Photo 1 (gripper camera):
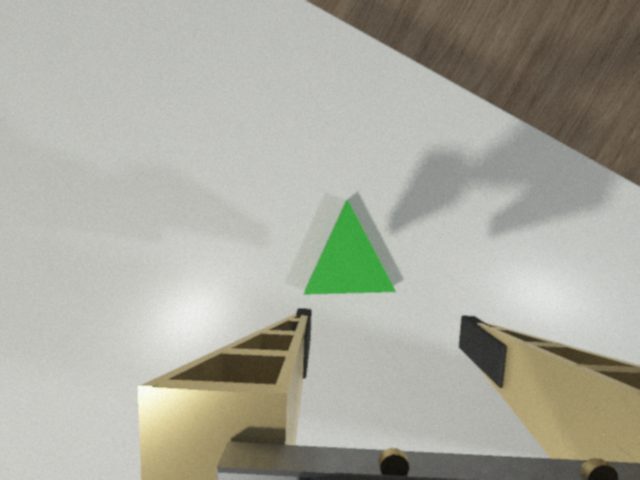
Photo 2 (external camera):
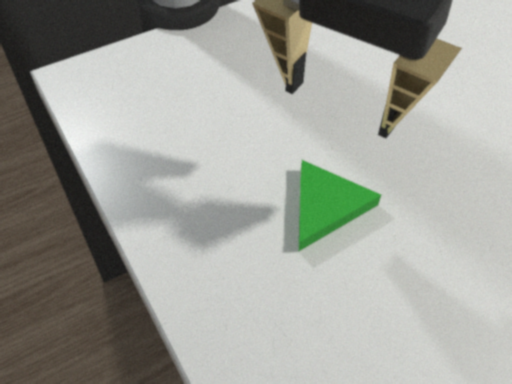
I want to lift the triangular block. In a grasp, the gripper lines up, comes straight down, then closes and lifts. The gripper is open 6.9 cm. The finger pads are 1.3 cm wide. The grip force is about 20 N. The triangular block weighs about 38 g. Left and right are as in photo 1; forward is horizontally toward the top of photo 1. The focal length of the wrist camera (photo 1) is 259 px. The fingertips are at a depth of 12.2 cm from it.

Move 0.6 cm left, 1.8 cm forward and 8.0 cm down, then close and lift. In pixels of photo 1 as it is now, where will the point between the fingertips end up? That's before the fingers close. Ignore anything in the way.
[354, 261]

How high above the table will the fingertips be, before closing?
1.9 cm

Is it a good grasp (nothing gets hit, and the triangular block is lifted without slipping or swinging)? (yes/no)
no

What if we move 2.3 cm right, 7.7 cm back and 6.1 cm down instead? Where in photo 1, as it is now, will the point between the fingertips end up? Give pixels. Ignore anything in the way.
[394, 394]

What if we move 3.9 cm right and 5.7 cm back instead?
[462, 442]
